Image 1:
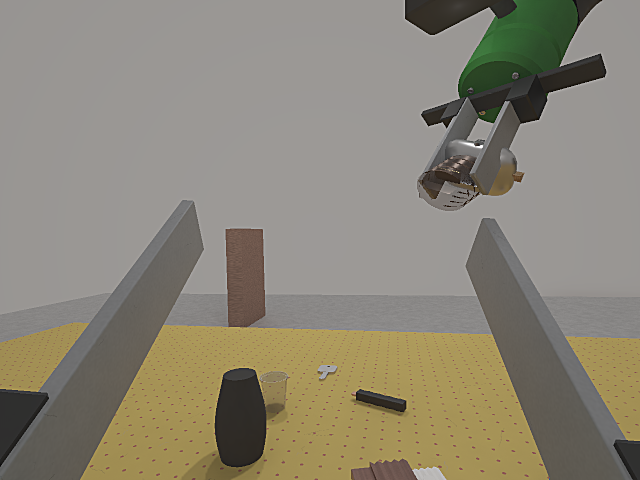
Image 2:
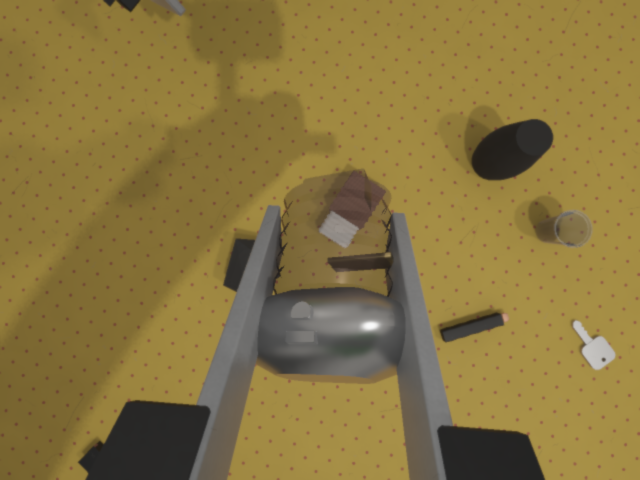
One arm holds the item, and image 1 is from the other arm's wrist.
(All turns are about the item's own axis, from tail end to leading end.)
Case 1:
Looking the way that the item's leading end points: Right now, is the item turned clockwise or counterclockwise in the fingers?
counterclockwise
